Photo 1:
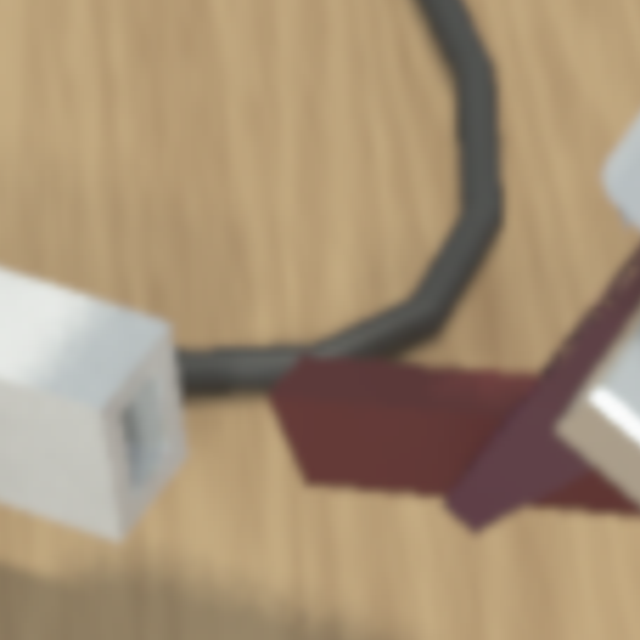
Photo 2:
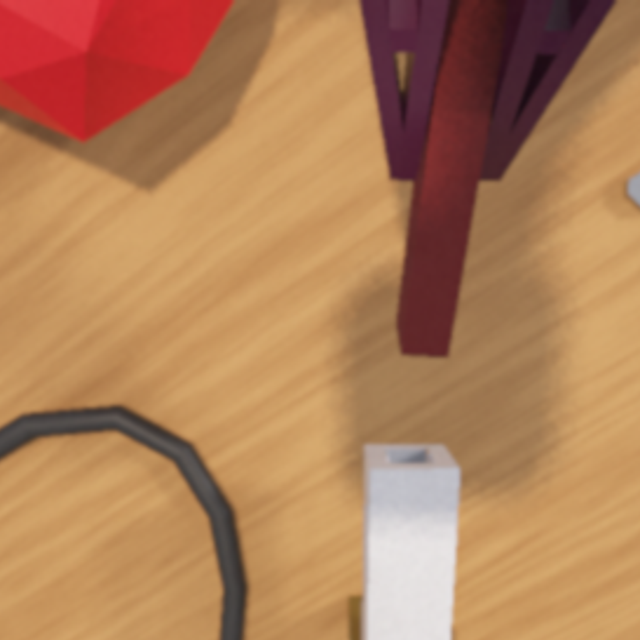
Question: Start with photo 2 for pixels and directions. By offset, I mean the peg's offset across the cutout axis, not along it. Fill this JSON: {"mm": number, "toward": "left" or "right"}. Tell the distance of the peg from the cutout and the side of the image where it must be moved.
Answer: {"mm": 1, "toward": "left"}
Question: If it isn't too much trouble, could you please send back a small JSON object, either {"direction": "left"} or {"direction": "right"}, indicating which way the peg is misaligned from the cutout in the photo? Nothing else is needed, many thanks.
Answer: {"direction": "right"}
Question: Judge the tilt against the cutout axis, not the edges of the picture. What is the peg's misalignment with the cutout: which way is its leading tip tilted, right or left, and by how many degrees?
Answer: Left, 5.9 degrees
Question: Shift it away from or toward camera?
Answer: Away
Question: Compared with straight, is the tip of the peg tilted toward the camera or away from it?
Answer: The tip is tilted 18.3° away from the camera.
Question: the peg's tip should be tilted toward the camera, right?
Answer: yes
